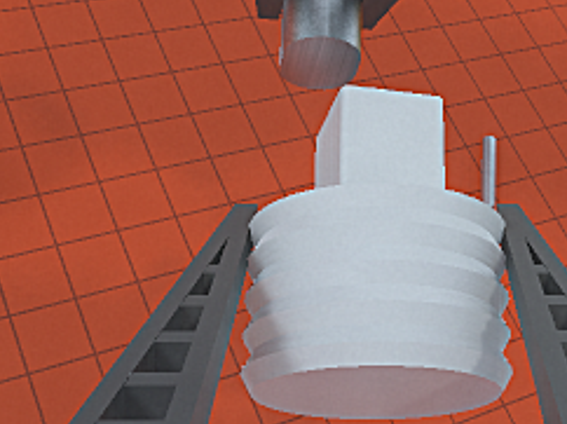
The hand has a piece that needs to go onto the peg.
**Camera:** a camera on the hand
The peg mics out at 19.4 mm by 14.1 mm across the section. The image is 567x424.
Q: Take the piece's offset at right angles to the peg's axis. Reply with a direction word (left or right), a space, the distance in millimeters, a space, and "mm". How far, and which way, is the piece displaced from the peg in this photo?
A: right 11 mm

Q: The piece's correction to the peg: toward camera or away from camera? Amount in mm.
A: Toward camera, 10 mm.

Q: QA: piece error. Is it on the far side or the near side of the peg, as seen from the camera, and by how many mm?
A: Far side, 10 mm

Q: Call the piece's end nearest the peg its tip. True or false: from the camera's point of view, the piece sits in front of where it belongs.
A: False

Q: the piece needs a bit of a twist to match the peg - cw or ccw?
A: ccw

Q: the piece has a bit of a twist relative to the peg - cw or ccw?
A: cw

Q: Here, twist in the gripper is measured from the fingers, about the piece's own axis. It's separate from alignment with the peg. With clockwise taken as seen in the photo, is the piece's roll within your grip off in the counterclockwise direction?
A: No
